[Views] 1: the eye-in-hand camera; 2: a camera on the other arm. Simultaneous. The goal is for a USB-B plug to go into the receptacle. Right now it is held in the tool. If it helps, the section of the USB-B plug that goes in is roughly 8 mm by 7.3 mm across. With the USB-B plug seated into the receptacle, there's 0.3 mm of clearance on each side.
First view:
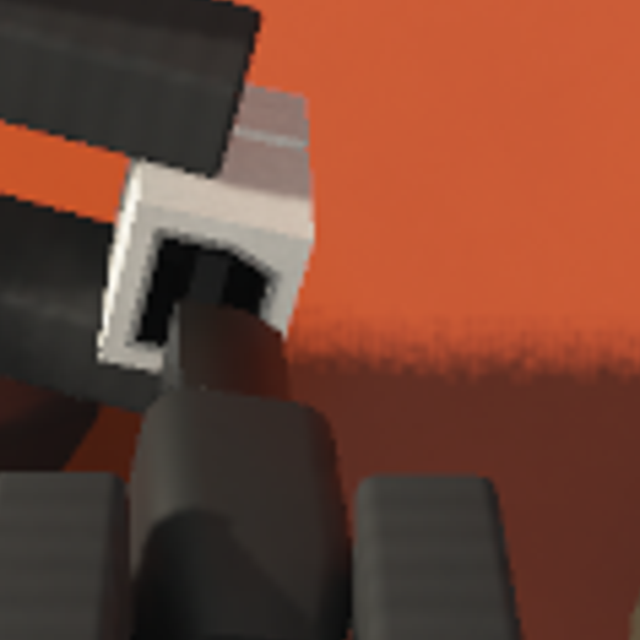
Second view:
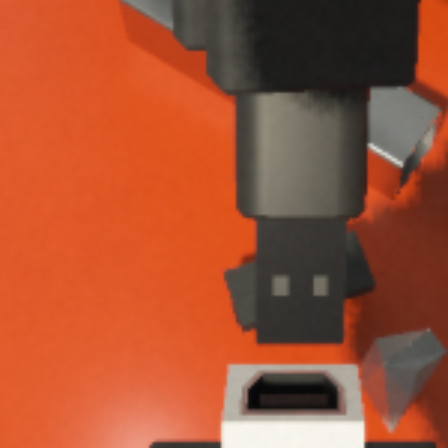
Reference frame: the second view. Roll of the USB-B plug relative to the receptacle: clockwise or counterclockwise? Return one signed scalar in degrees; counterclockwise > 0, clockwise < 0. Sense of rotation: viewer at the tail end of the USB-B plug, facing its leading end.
2

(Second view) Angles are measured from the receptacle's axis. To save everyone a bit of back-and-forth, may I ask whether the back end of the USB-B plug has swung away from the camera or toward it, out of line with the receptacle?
Away

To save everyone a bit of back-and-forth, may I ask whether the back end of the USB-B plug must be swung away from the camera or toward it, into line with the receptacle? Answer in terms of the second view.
Toward

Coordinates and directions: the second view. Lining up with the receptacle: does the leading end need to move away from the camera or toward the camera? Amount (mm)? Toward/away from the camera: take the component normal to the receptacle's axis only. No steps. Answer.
Toward, 1.2 mm

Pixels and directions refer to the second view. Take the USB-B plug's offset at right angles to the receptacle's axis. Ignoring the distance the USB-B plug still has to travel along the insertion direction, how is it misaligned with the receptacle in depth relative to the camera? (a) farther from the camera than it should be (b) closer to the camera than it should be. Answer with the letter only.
a

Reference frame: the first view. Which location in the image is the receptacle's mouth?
(204, 301)

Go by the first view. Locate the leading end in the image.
(218, 355)

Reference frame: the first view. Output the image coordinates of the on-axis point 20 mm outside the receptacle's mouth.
(196, 473)

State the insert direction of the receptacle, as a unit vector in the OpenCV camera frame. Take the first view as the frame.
[0.00, -0.55, 0.83]

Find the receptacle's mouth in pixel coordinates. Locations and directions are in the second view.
(293, 392)

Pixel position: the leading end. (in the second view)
(298, 332)

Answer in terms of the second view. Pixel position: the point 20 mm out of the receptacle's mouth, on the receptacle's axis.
(293, 187)

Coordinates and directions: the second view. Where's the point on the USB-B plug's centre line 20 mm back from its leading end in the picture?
(300, 116)

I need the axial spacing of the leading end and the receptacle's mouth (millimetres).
5.7 mm

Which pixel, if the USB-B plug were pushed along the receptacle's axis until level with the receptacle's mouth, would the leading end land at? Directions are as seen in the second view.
(298, 386)

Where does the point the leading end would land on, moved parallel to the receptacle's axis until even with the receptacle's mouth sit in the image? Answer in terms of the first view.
(220, 311)
